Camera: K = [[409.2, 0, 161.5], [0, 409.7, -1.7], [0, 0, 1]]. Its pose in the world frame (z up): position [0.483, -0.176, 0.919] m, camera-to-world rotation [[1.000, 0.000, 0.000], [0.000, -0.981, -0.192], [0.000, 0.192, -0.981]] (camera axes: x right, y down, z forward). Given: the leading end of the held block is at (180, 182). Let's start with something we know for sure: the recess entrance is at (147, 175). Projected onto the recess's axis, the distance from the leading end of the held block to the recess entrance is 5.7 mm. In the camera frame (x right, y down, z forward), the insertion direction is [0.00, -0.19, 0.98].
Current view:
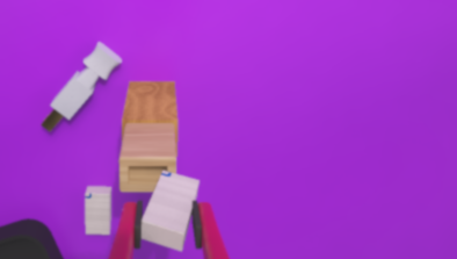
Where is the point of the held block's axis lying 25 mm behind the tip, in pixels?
(164, 228)

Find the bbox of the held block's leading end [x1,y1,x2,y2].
[161, 170, 199, 195]

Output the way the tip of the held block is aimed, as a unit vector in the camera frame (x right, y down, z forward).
[0.26, -0.21, 0.94]

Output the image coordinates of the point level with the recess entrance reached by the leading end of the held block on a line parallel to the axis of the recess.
(179, 174)

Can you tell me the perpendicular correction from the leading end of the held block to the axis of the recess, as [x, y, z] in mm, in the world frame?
[-13.2, -0.5, 0.0]

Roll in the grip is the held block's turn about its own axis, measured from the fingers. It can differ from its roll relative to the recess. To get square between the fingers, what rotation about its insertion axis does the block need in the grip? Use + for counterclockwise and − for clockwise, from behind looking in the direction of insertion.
7°

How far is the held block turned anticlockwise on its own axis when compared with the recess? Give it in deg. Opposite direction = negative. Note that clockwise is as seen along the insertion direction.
-7

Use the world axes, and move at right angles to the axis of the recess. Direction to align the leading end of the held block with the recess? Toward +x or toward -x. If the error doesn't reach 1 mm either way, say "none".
-x

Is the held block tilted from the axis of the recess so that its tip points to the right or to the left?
Right

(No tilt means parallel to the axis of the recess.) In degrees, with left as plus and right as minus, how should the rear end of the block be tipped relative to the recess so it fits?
-15°

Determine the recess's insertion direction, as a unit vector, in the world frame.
[0.00, 0.00, -1.00]
